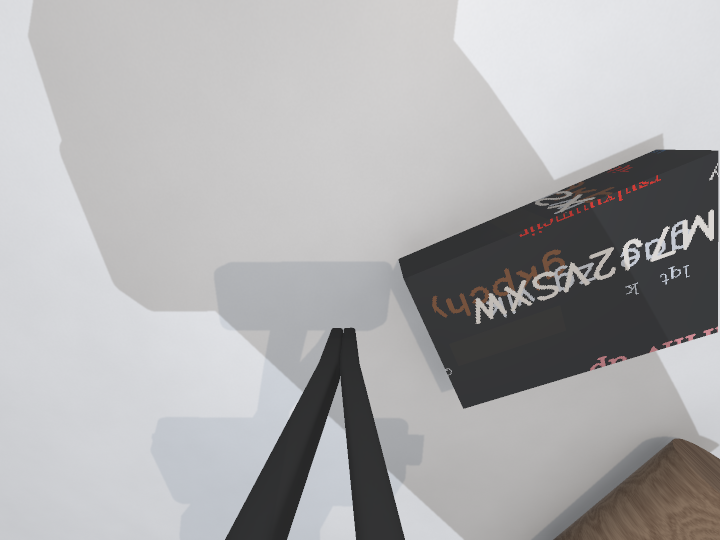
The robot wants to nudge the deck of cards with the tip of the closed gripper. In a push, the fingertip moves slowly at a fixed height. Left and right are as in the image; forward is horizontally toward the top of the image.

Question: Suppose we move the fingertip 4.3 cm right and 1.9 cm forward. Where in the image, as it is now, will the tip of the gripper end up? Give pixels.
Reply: (468, 293)

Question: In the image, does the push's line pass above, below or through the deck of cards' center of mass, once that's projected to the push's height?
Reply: Above it

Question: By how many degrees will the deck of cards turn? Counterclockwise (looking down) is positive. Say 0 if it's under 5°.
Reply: -9
